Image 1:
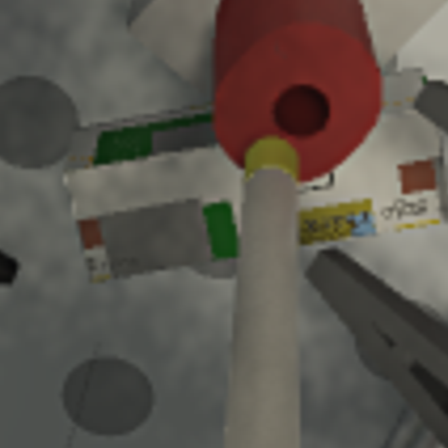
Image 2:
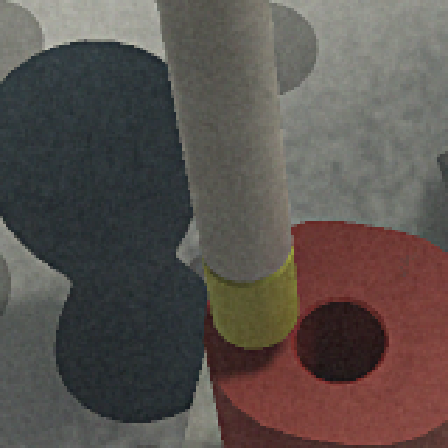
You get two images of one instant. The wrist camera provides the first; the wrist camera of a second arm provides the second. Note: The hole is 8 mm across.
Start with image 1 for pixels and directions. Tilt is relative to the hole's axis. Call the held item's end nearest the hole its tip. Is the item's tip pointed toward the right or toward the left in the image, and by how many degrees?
Toward the right, 2°
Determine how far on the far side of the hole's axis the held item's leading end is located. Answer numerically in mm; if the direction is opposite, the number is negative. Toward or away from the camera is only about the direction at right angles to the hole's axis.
5.4
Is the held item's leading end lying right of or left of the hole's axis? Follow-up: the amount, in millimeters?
Left, 4.9 mm
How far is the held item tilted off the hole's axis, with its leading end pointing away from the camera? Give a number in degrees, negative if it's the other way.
1
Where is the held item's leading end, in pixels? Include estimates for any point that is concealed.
(271, 159)
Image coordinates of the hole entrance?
(301, 112)
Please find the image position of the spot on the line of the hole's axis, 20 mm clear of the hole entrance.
(308, 164)
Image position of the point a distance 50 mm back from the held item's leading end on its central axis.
(266, 317)
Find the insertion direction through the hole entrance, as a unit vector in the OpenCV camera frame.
[-0.04, -0.45, 0.89]
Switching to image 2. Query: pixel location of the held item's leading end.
(256, 316)
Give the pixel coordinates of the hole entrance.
(339, 339)
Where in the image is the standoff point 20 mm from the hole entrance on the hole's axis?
(335, 228)
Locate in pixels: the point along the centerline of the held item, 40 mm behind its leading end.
(217, 31)
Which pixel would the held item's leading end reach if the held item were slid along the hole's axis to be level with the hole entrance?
(258, 334)
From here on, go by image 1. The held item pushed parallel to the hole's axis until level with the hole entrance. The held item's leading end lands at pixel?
(271, 150)
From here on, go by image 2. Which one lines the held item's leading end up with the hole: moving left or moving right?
Right
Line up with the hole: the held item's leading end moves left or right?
Right
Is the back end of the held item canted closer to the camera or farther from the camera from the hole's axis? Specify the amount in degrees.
Farther, 2°
